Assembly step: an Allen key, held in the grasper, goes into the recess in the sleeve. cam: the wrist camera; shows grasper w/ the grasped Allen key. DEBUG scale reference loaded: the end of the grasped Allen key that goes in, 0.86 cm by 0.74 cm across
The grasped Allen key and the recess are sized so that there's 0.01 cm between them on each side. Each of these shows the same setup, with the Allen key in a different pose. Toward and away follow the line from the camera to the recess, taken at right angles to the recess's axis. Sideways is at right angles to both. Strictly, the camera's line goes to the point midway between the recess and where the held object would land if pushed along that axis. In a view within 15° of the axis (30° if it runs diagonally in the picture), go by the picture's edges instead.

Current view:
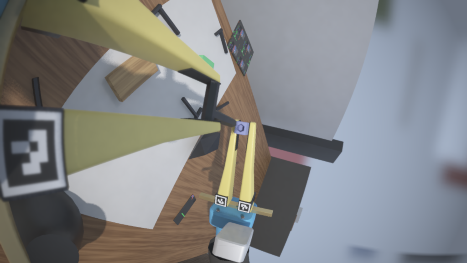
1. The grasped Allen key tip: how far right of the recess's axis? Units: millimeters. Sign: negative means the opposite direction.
-1.7
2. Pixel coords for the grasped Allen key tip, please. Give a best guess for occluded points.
[232, 123]
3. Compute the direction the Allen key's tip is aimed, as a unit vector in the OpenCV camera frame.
[0.26, 0.06, 0.96]

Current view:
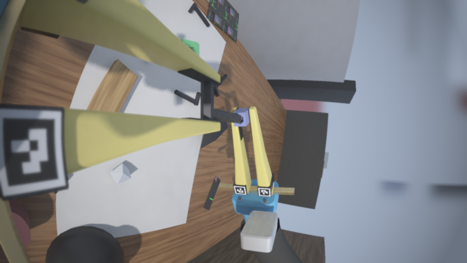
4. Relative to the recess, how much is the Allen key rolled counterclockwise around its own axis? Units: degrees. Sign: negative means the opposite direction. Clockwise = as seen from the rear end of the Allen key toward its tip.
0.0
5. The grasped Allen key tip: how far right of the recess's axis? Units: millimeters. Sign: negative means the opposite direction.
-0.3
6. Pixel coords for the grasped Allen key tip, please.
[237, 118]
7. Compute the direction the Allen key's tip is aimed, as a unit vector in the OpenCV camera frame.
[0.36, -0.01, 0.93]

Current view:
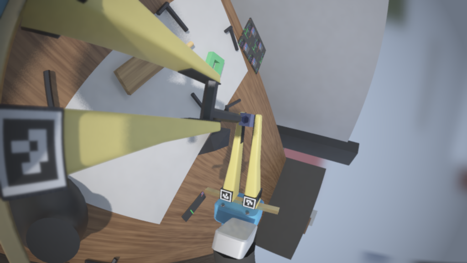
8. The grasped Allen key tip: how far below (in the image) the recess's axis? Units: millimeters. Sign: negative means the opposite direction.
0.1
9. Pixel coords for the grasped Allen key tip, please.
[237, 118]
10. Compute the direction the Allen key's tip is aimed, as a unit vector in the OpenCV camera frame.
[0.36, -0.01, 0.93]

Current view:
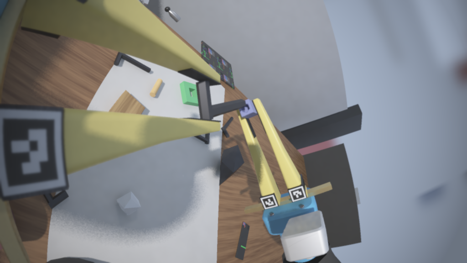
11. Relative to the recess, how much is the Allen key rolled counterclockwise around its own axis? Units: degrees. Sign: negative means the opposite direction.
-20.7
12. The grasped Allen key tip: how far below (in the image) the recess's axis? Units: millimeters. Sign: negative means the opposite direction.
-3.0
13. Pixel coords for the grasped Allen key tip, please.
[242, 103]
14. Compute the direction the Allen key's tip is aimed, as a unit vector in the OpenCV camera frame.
[0.44, -0.24, 0.86]
